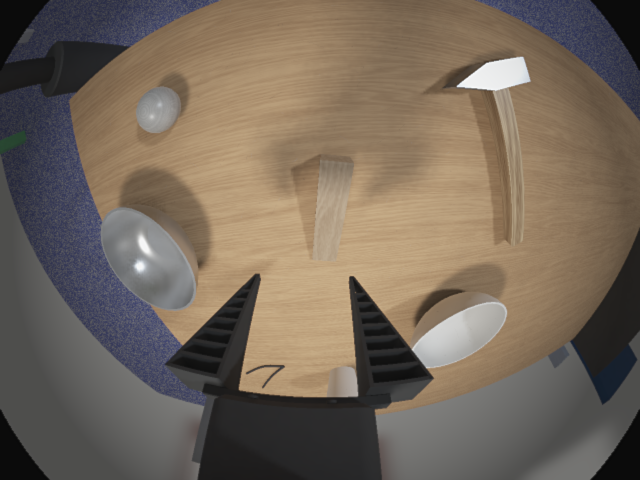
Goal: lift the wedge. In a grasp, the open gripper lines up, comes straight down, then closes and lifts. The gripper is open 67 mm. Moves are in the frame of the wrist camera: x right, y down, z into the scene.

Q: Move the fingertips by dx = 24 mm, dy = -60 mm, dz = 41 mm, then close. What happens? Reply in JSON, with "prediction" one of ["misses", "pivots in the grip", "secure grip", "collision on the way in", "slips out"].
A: {"prediction": "secure grip"}
